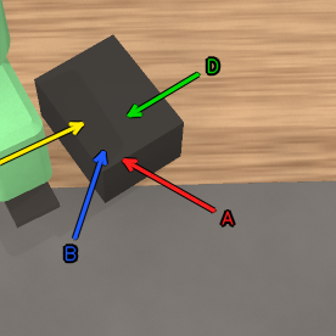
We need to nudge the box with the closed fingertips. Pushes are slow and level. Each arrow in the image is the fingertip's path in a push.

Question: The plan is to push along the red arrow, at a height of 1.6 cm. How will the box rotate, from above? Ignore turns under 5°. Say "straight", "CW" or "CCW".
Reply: CW

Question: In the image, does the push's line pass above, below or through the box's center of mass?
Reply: Below it

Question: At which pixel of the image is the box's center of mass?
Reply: (109, 118)

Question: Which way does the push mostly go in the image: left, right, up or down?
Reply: left
